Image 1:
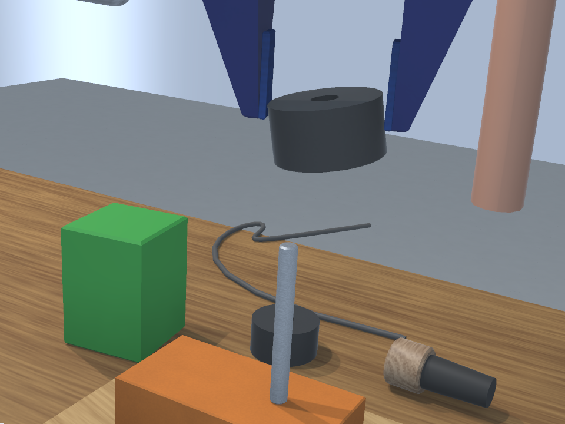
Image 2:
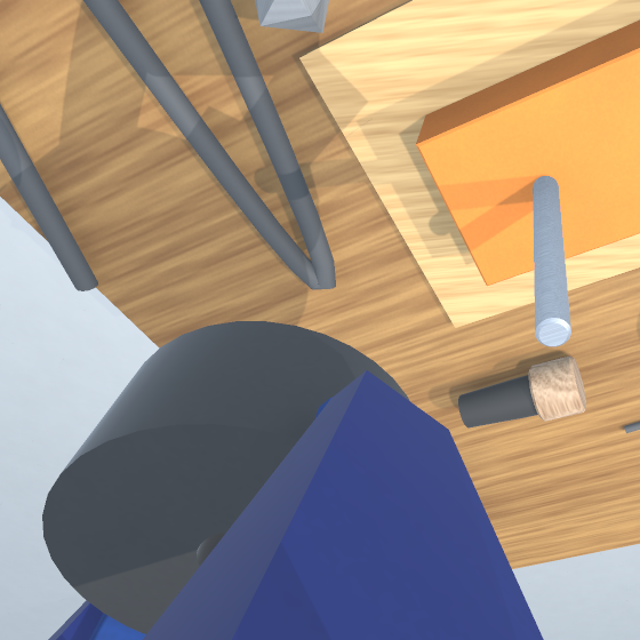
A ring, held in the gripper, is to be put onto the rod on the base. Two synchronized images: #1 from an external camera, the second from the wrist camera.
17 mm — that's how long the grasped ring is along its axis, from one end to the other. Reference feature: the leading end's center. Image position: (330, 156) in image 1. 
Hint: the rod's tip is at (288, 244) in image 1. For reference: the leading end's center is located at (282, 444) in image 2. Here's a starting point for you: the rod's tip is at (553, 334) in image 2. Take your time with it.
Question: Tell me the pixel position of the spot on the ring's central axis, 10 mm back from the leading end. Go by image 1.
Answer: (326, 121)
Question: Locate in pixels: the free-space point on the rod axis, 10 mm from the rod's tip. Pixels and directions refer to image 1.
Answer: (290, 216)
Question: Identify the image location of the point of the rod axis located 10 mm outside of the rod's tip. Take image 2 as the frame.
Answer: (555, 371)
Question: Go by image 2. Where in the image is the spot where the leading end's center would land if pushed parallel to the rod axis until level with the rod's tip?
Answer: (355, 259)
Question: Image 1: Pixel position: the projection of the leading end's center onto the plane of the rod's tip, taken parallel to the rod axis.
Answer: (319, 288)
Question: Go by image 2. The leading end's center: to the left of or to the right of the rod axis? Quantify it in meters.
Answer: 0.0346 m left
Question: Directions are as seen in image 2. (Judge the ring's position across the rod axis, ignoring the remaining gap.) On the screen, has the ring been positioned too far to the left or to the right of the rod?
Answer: It has been positioned too far to the left.
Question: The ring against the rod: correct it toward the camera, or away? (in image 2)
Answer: away
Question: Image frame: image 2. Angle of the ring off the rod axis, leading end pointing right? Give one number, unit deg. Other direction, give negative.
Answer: -5
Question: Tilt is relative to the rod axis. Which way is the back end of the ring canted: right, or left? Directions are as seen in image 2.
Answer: It's canted right.
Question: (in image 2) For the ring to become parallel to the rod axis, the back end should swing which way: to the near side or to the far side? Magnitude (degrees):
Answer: 9 deg to the far side
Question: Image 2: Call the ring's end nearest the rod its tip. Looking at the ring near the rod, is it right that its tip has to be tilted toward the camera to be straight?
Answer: Yes
